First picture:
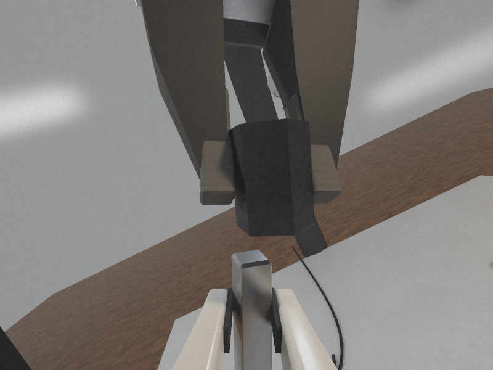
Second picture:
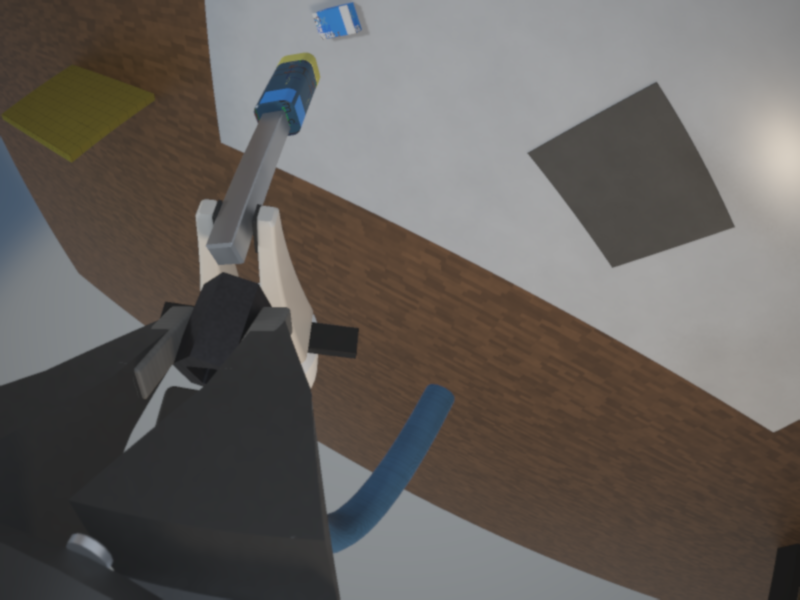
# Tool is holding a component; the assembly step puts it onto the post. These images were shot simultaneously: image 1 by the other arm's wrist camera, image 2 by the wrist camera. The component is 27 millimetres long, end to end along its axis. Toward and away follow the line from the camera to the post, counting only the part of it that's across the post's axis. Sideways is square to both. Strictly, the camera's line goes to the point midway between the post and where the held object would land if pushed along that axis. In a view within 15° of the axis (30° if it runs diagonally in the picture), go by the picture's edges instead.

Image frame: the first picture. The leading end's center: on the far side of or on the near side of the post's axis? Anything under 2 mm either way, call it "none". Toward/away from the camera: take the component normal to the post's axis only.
near side
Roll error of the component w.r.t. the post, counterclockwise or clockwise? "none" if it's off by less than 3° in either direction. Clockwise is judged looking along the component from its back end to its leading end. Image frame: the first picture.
none
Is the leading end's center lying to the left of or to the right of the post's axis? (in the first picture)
right
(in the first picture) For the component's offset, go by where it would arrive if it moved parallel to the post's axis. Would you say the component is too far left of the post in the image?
No
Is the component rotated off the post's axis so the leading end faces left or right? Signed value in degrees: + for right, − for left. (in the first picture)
4
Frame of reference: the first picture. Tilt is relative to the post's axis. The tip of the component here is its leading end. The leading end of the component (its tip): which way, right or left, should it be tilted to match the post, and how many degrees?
Left, 4°
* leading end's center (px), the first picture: (274, 225)
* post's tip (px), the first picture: (250, 256)
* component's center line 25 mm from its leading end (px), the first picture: (267, 132)
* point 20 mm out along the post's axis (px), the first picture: (249, 188)
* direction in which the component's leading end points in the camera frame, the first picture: [0.09, 0.99, 0.10]
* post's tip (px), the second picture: (224, 256)
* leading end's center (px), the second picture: (238, 294)
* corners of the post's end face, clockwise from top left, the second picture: (207, 248), (230, 246), (240, 263), (218, 265)
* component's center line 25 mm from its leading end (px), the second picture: (210, 371)
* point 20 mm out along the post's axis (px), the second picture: (205, 313)
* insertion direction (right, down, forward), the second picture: [0.05, -0.83, 0.56]
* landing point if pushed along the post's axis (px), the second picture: (246, 266)
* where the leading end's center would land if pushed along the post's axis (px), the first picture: (274, 261)
